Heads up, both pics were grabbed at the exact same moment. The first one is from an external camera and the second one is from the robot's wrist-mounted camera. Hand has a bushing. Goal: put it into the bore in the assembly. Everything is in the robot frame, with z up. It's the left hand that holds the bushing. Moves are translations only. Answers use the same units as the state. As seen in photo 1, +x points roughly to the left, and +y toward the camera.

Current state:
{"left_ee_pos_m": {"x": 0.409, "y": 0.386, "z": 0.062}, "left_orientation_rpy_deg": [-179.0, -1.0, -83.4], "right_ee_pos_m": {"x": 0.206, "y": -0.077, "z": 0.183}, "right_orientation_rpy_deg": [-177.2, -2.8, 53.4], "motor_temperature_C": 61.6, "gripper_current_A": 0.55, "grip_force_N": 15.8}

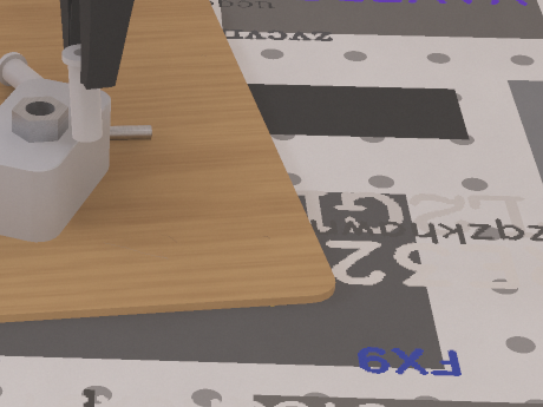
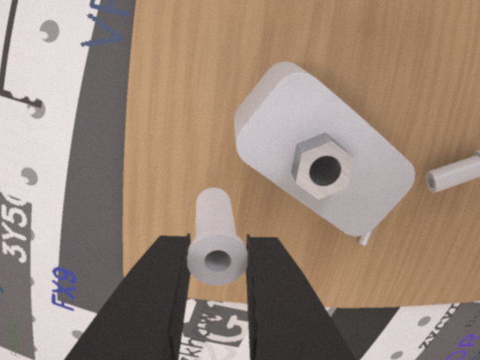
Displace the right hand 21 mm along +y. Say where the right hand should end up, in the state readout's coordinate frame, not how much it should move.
{"x": 0.206, "y": -0.056, "z": 0.183}
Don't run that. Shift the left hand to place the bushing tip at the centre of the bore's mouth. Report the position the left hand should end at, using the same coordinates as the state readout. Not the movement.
{"x": 0.419, "y": 0.355, "z": 0.056}
